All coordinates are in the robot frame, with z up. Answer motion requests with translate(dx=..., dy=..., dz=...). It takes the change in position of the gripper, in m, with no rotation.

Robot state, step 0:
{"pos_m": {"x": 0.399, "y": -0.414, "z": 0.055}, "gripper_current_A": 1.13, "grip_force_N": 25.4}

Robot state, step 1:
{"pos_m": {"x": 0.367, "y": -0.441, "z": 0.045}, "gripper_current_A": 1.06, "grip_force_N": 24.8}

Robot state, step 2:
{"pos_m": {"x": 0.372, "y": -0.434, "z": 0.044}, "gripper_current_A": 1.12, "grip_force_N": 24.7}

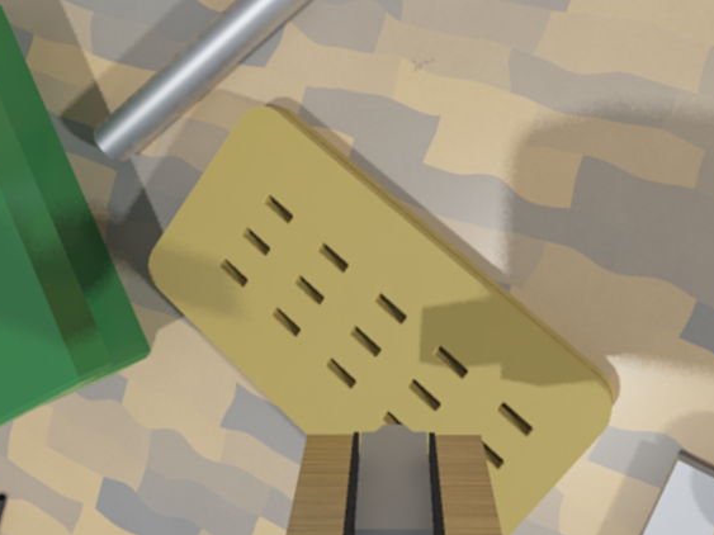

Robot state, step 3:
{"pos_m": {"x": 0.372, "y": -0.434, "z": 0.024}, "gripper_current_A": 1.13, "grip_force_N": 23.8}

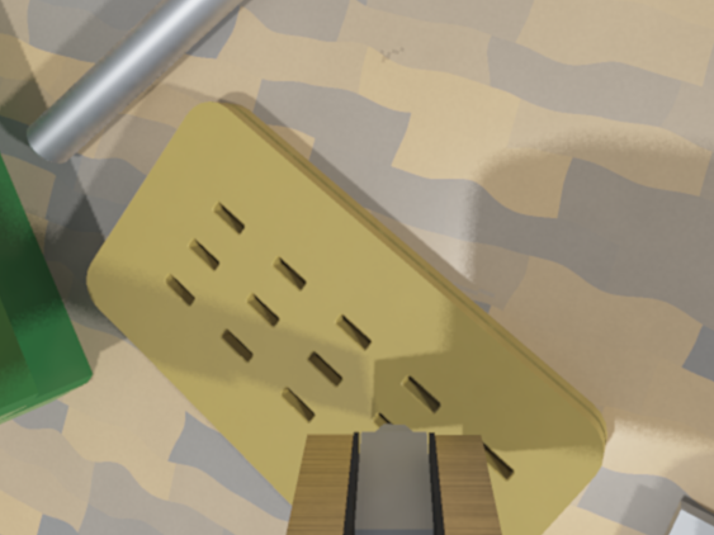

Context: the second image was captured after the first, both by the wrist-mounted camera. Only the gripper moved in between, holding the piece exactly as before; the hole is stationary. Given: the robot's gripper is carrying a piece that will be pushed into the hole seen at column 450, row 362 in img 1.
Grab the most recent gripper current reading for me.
1.13 A
